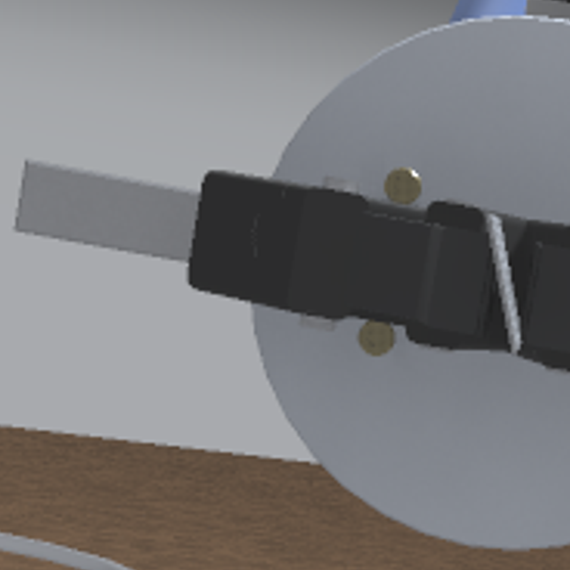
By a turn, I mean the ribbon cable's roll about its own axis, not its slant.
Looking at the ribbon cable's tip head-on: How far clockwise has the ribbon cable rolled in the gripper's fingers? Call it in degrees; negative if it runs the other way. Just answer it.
-21

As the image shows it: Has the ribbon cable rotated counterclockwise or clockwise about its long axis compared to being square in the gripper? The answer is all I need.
Counterclockwise
